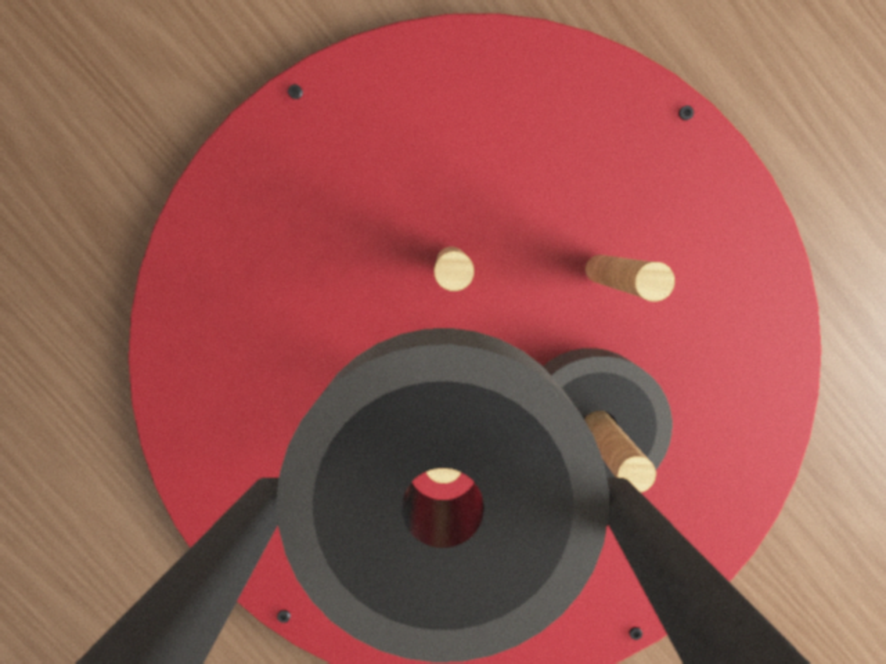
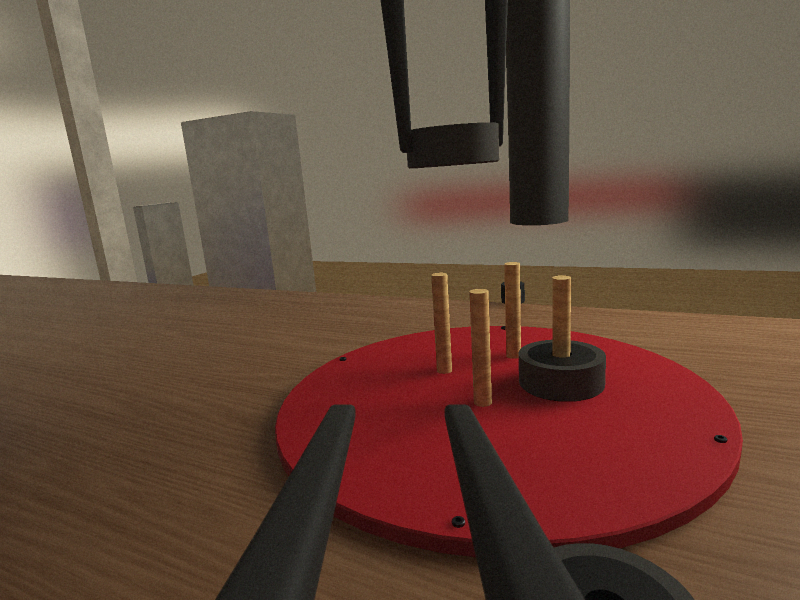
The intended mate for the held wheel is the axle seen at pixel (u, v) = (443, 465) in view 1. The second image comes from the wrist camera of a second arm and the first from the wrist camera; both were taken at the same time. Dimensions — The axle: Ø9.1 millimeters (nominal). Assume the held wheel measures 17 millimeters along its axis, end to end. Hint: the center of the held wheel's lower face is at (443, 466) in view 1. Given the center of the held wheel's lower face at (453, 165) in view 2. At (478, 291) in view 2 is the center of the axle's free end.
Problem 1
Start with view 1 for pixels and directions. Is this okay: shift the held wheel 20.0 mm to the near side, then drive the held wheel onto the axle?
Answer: Not yet. That move goes the wrong way. Move the held wheel 20.0 mm to the far side. Then push it straight on.
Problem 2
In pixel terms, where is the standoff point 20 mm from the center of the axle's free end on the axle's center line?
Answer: (443, 495)
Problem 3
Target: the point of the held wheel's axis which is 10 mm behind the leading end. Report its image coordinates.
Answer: (443, 488)
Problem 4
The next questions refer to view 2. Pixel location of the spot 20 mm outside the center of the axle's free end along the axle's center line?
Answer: (477, 250)
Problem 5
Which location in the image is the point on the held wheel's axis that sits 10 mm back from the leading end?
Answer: (452, 143)
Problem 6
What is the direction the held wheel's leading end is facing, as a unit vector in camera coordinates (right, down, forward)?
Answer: [0.08, 0.96, 0.25]
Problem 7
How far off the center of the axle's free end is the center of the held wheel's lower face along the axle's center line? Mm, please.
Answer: 59.4 mm
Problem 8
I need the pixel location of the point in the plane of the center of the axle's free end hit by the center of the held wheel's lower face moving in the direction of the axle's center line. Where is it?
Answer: (458, 283)
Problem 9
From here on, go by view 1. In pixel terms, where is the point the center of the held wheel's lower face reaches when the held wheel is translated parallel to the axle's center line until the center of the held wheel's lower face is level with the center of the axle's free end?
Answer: (443, 385)
